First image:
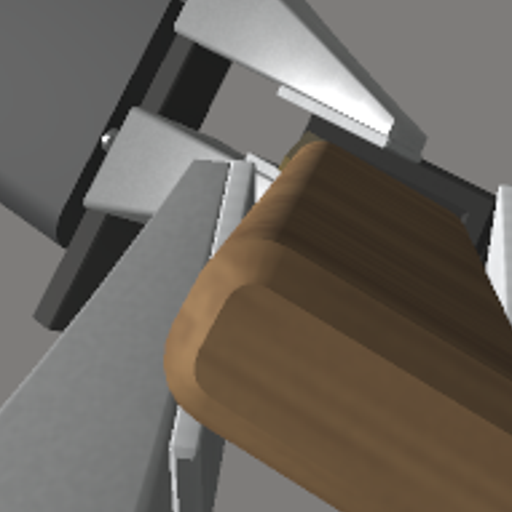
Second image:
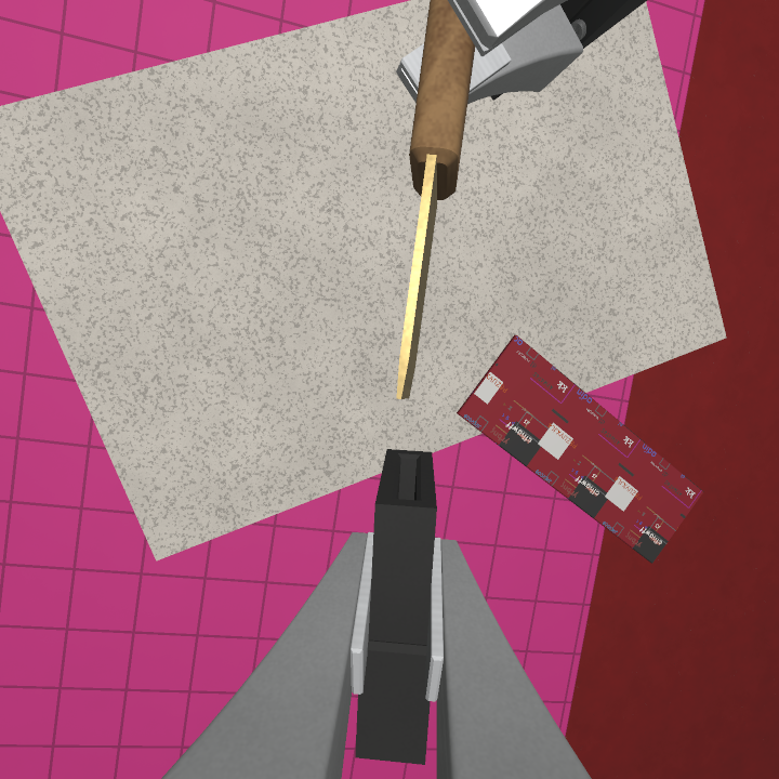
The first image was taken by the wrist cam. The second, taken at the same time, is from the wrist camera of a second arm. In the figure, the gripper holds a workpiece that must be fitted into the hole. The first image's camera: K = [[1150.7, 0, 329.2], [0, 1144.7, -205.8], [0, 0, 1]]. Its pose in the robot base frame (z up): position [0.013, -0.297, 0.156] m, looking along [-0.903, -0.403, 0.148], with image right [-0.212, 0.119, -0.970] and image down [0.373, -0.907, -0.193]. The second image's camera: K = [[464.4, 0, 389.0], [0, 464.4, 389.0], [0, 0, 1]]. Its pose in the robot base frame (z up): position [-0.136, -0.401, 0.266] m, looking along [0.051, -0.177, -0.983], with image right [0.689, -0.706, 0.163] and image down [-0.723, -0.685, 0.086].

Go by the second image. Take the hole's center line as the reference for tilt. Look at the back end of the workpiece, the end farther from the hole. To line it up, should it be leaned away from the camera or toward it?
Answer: Toward it
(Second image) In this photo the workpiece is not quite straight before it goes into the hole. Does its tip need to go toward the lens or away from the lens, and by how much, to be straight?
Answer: Away from the lens, 11°
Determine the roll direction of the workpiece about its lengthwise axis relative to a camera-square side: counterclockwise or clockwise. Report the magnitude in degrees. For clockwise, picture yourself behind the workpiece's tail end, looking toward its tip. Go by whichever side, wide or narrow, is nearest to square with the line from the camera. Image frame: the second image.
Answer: Clockwise, 4°
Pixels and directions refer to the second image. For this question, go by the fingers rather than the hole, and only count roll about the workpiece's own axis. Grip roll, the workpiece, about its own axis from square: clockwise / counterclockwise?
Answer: Clockwise
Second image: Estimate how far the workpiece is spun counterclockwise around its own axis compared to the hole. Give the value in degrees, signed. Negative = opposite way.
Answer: -4
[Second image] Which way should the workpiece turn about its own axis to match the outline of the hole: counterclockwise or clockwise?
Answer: Counterclockwise
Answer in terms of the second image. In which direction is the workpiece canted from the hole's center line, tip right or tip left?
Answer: Left
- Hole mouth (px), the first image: [385, 189]
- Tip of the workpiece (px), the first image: [374, 172]
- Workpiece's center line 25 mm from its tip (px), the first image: [373, 191]
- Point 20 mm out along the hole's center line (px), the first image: [368, 185]
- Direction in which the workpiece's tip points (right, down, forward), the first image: [0.04, 0.22, 0.98]
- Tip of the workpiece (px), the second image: [403, 398]
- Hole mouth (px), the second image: [407, 473]
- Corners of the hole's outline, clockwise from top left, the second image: [401, 454], [417, 455], [416, 498], [396, 496]
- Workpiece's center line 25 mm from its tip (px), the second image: [418, 287]
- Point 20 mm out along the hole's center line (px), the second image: [413, 389]
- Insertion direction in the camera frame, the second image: [-0.05, 0.98, 0.19]
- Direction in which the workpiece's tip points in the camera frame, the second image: [-0.13, 0.99, 0.00]
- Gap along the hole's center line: 17.8 mm
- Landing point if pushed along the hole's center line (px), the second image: [399, 473]
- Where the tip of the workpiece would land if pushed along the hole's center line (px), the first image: [389, 177]
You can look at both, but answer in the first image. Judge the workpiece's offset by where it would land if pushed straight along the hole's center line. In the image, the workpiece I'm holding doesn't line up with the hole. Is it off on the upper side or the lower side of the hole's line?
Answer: upper
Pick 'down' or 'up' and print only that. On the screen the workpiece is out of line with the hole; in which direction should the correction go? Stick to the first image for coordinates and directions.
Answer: down
